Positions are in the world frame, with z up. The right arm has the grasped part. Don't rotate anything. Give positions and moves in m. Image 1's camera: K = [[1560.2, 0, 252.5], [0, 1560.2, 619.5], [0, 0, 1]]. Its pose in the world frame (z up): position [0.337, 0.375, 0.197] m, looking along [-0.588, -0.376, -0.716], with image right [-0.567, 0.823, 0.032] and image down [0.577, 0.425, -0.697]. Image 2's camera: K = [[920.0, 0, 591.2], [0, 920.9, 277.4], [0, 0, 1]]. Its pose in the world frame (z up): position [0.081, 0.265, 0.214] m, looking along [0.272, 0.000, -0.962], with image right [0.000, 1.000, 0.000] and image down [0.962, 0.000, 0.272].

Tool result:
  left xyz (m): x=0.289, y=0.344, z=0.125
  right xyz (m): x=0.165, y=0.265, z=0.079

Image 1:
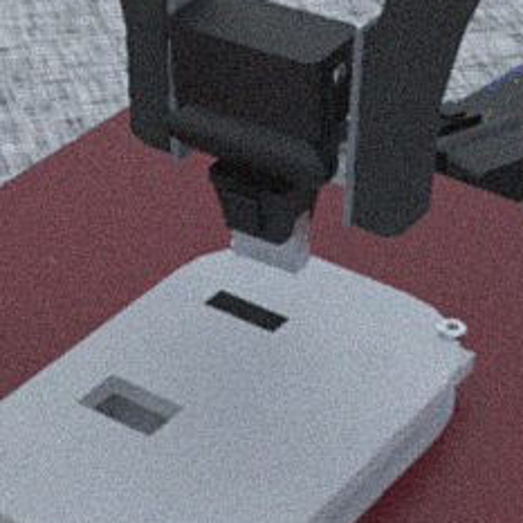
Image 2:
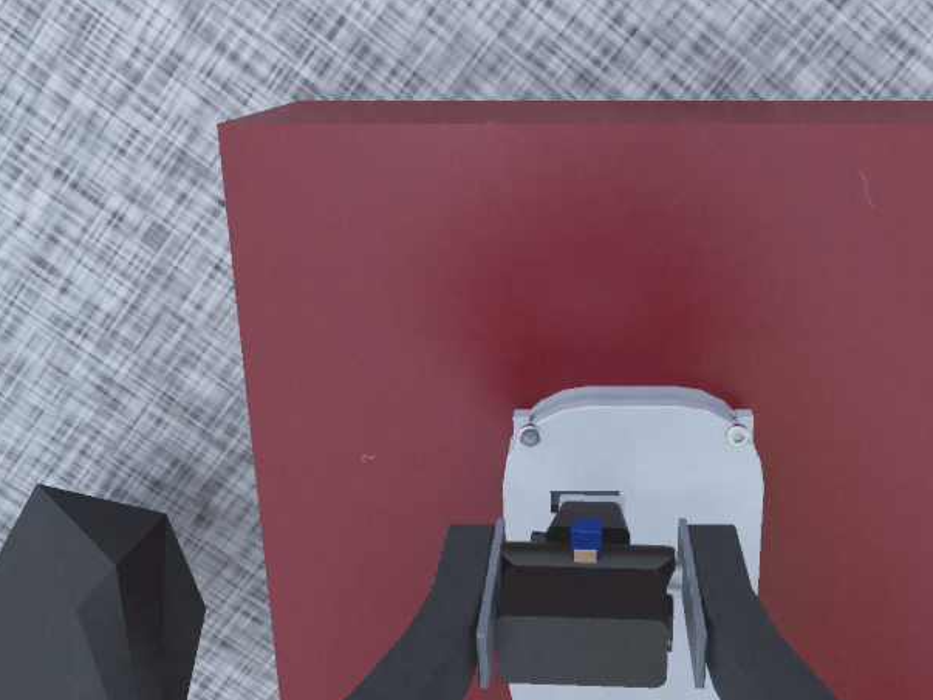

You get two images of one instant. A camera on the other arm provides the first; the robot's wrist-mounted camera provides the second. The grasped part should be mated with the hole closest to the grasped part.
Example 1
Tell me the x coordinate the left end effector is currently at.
0.289
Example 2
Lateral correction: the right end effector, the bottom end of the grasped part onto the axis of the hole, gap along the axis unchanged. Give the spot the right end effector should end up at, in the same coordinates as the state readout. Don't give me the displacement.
x=0.169, y=0.264, z=0.079
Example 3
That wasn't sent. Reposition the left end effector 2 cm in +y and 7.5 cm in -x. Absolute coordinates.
x=0.214, y=0.364, z=0.125
